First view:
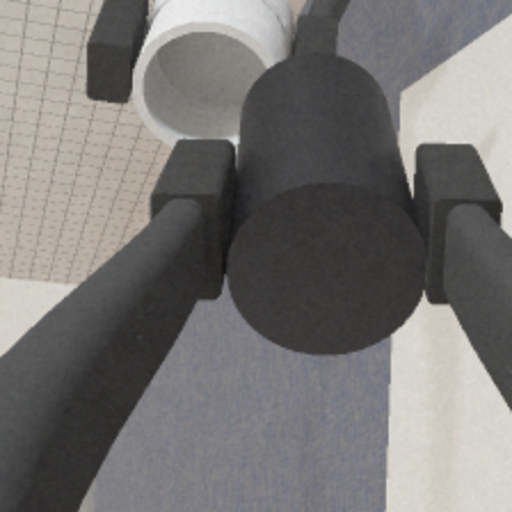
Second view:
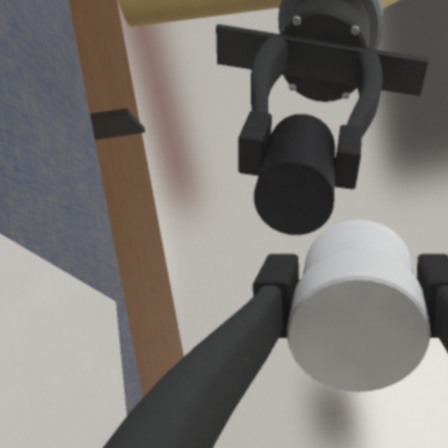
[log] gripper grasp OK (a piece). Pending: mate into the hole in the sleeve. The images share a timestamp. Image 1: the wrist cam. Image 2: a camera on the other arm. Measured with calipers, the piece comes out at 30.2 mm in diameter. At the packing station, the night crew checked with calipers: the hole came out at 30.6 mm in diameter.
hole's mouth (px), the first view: (207, 91)
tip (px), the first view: (315, 123)
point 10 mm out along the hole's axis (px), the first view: (202, 111)
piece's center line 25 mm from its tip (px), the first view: (319, 178)
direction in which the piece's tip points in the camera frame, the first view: [-0.01, -0.40, 0.92]
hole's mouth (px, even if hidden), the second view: (358, 268)
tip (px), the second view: (294, 200)
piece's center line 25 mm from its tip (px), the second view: (298, 173)
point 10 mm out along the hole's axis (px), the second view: (358, 255)
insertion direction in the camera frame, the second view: [0.00, 0.49, -0.87]
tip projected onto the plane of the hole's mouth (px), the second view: (284, 235)
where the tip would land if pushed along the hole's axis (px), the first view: (316, 60)
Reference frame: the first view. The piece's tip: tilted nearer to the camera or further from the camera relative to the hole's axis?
further
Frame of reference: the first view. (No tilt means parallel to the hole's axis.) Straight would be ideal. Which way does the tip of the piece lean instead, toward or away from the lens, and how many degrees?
Away from the lens, 5°
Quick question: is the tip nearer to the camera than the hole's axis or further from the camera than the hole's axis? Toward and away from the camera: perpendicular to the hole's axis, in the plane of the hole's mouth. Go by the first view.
nearer
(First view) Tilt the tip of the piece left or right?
Right
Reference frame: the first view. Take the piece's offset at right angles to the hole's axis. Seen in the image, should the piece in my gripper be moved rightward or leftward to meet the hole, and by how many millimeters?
Leftward, 24 mm
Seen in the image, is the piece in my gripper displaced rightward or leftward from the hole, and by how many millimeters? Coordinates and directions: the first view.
Rightward, 24 mm
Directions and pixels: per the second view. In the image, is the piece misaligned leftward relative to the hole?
Yes
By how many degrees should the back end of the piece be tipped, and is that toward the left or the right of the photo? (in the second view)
2°, toward the right.
